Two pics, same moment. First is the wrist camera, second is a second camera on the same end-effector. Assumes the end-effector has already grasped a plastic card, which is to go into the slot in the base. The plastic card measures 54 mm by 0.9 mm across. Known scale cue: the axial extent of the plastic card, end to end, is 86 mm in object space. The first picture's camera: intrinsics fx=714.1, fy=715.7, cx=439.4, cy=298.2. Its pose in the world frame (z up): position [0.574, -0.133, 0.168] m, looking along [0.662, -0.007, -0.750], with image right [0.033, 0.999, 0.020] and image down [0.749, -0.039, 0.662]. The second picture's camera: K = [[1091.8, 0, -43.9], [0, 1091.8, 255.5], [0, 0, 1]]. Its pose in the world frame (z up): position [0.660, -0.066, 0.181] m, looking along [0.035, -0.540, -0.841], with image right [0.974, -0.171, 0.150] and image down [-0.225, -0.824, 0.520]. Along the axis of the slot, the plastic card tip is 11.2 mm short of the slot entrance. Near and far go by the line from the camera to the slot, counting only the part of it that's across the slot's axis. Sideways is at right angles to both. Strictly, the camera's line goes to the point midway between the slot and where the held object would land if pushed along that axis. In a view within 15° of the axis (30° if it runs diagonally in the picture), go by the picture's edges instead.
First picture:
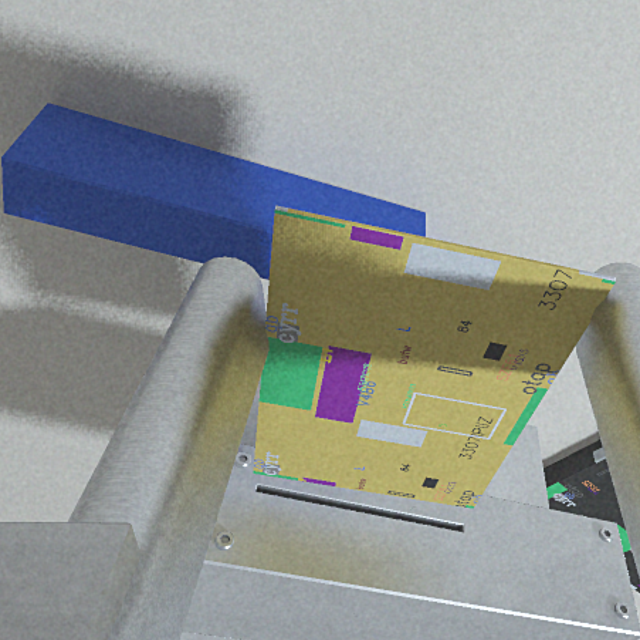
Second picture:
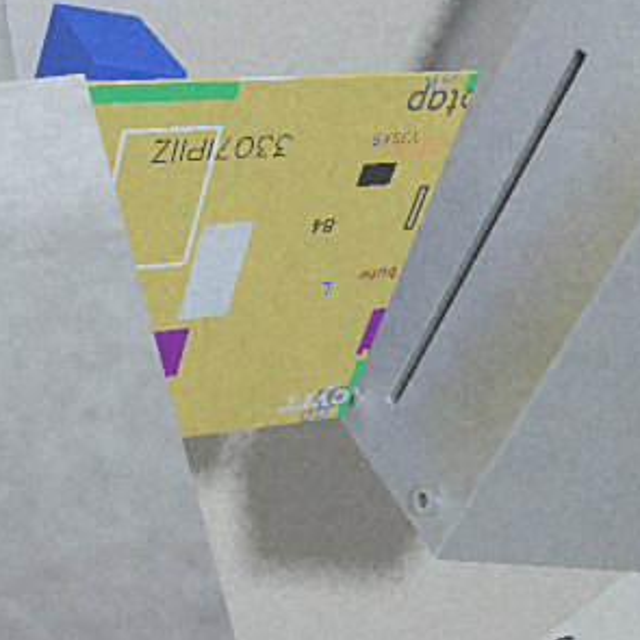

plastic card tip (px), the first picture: (365, 490)
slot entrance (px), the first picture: (364, 508)
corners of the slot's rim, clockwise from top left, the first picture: (258, 484), (462, 524), (462, 531), (257, 491)
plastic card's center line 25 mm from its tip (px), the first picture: (383, 439)
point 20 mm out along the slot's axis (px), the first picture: (389, 464)
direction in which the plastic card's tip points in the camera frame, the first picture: [-0.23, 0.64, 0.74]
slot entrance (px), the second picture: (477, 242)
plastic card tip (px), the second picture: (403, 260)
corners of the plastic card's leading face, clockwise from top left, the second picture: (471, 81), (476, 84), (347, 408), (344, 404)
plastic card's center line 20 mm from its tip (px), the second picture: (271, 272)
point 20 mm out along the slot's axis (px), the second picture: (347, 223)
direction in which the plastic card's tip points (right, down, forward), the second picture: [0.96, -0.07, 0.29]
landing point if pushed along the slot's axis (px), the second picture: (475, 270)
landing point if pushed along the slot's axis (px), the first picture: (352, 514)
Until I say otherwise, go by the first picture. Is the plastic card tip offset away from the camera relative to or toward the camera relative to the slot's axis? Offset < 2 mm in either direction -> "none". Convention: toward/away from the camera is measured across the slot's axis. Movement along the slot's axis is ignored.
toward
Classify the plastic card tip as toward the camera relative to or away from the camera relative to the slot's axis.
toward
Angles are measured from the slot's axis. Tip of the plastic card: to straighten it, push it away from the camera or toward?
Toward
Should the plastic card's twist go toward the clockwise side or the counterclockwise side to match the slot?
counterclockwise
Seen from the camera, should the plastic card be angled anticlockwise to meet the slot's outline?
Yes
